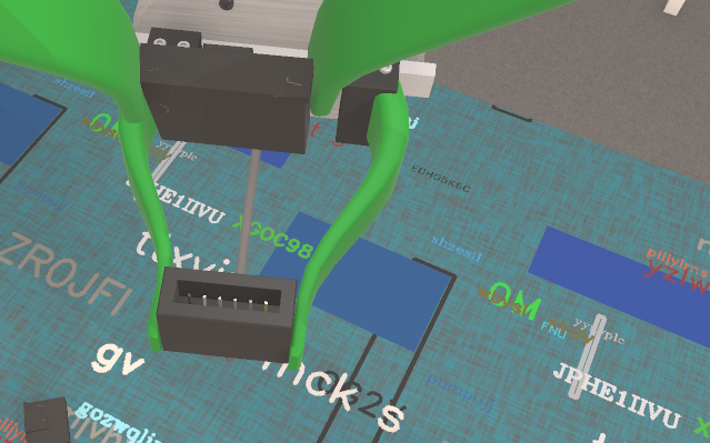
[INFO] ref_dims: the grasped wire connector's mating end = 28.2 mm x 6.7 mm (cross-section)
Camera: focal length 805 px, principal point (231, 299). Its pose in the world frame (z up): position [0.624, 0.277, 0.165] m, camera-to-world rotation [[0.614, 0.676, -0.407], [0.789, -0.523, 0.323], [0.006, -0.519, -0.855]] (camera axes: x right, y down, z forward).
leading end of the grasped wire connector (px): (235, 131)
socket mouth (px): (227, 296)
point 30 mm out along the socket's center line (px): (225, 236)

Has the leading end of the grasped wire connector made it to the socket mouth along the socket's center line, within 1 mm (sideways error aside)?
no
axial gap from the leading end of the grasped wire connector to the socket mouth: 67.2 mm
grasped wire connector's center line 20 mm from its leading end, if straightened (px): (234, 56)
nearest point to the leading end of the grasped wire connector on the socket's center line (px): (222, 133)
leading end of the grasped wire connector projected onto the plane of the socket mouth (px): (236, 294)

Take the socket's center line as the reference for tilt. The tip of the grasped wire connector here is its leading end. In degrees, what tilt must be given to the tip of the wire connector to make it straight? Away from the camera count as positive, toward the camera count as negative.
-14°

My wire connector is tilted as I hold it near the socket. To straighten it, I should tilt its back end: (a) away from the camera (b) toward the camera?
a

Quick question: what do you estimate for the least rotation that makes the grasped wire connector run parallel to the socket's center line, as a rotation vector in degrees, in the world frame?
[-12, -8, 0]

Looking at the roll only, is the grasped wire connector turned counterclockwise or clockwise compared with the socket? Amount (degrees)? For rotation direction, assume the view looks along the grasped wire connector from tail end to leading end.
clockwise, 3°

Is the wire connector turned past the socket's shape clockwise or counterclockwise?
clockwise

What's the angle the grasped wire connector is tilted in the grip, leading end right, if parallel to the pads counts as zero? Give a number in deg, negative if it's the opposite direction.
4

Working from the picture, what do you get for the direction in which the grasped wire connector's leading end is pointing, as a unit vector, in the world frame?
[-0.18, 0.26, -0.95]

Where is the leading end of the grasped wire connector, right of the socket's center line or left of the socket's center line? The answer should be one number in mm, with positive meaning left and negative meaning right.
-2.5

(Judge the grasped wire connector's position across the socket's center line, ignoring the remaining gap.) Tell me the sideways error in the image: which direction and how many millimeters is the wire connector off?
Right, 2.5 mm

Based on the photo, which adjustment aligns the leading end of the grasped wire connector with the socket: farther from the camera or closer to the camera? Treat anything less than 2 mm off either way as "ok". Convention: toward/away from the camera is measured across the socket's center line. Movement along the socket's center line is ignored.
ok

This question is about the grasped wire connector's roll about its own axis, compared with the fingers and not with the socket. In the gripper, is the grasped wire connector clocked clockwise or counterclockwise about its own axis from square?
clockwise
